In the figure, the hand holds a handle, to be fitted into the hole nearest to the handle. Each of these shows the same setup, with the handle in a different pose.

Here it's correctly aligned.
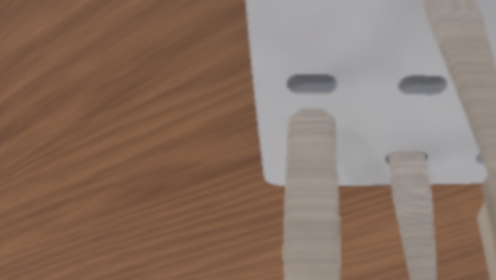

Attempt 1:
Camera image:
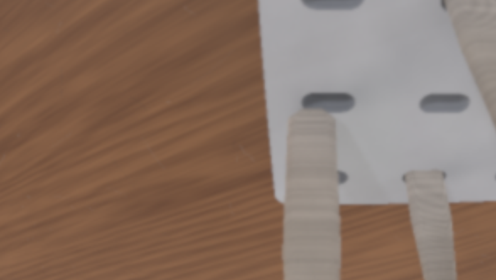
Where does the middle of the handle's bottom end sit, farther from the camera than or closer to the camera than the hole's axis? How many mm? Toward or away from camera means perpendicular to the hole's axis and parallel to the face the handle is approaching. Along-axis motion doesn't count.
3 mm farther
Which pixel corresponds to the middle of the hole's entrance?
(328, 102)

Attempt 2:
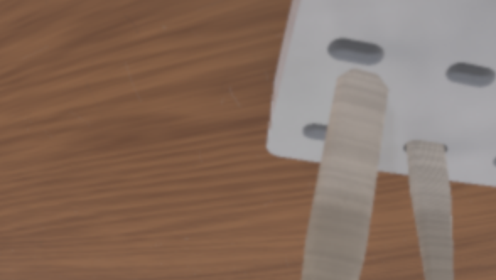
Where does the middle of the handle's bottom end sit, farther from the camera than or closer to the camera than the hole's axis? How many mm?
0 mm
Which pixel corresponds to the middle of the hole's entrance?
(356, 52)

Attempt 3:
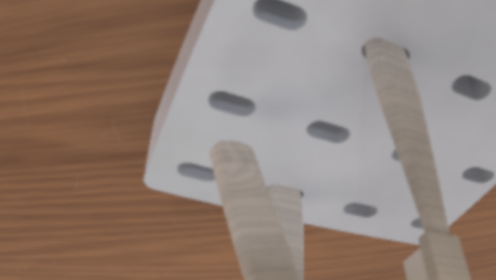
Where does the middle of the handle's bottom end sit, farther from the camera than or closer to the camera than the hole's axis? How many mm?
4 mm farther
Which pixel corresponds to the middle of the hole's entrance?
(231, 104)

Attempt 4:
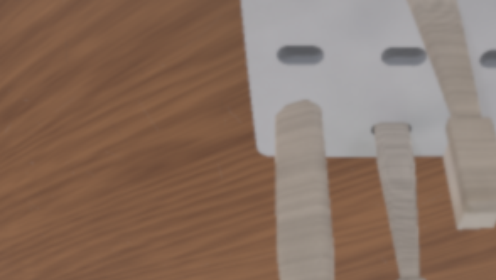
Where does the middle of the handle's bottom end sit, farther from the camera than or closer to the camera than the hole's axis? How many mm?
6 mm closer
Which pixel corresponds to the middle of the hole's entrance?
(300, 55)
